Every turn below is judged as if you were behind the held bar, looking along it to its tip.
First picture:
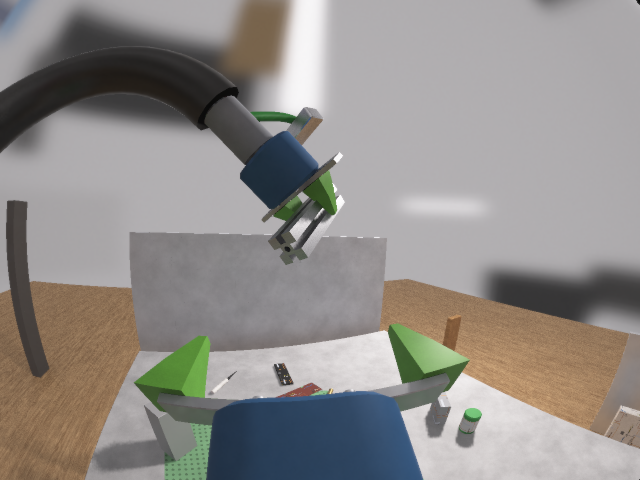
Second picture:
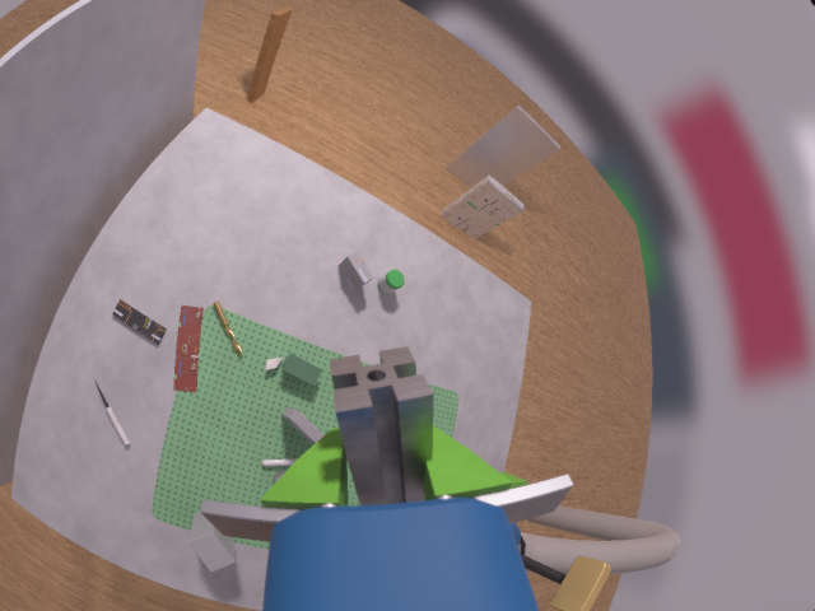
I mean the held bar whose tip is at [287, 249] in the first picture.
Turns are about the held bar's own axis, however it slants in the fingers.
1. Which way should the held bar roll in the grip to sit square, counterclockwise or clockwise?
clockwise
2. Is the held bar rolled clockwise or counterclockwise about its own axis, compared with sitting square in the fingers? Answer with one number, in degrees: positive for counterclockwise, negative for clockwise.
+8
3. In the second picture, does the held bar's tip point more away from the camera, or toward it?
away
